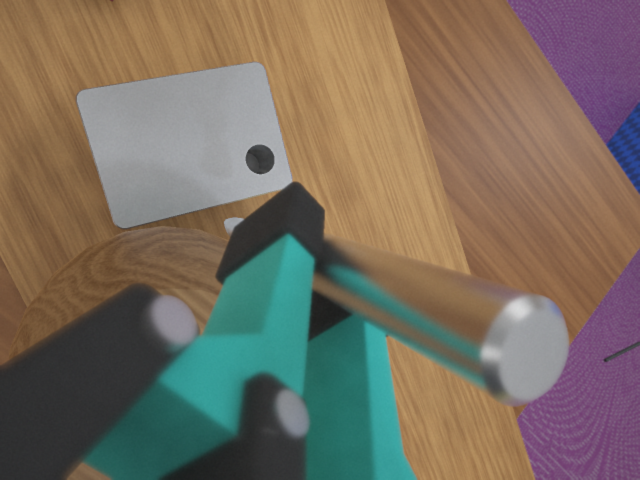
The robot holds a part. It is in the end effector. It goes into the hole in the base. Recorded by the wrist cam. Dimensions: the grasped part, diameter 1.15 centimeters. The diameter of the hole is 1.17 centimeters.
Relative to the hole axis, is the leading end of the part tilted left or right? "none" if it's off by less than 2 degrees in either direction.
left
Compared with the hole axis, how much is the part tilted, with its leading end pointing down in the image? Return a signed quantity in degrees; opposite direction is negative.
-4
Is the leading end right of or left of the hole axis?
left
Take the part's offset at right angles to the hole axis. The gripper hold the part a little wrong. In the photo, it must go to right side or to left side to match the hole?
Right side
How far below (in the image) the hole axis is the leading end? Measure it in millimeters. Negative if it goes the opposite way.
25.1
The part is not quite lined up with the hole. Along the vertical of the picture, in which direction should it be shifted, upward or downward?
Upward
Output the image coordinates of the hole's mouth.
(260, 159)
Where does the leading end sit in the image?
(240, 225)
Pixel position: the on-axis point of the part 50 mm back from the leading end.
(292, 248)
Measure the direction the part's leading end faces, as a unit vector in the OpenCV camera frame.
[-0.40, -0.13, 0.91]
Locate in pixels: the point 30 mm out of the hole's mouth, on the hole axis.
(279, 150)
